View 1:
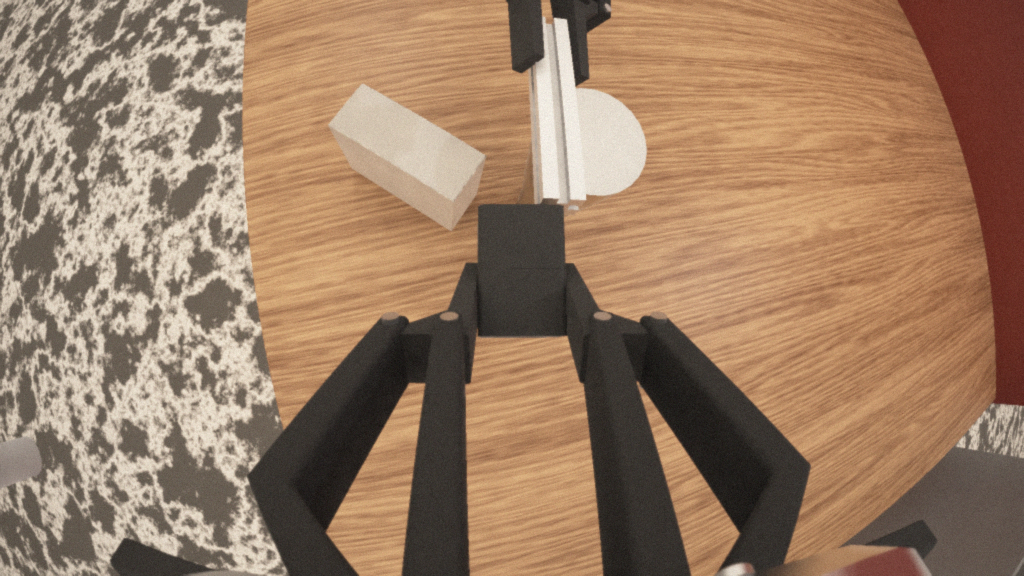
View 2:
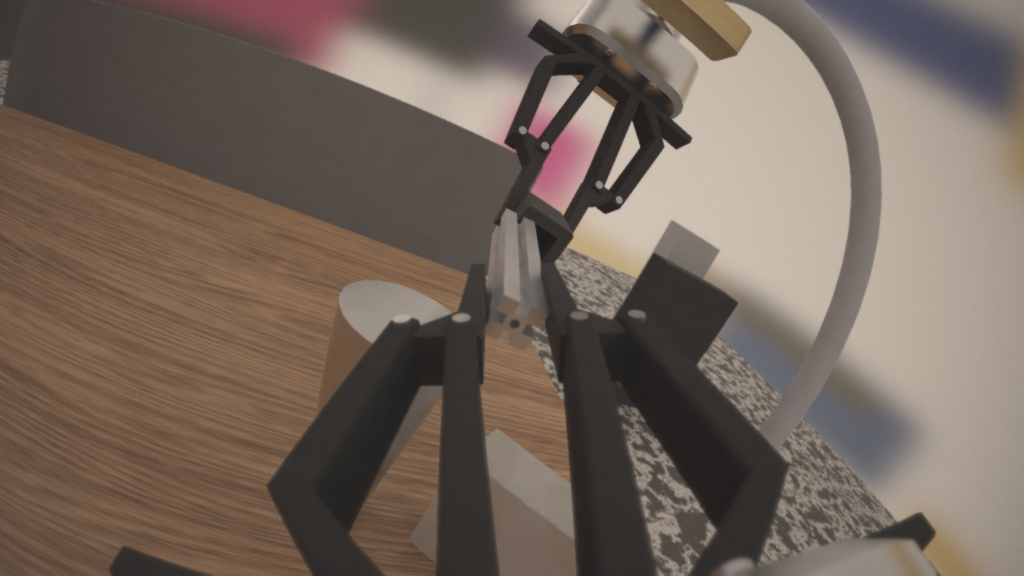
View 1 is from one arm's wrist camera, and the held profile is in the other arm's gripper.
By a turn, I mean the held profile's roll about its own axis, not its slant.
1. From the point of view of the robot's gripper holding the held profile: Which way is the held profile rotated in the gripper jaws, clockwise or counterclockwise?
Clockwise
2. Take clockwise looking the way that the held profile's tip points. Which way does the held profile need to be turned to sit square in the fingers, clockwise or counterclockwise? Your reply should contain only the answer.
Counterclockwise
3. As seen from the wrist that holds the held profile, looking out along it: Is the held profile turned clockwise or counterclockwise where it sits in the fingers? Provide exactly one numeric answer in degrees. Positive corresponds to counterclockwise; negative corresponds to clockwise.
-27
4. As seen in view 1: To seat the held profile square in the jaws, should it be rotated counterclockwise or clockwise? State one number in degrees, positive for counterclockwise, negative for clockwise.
-27
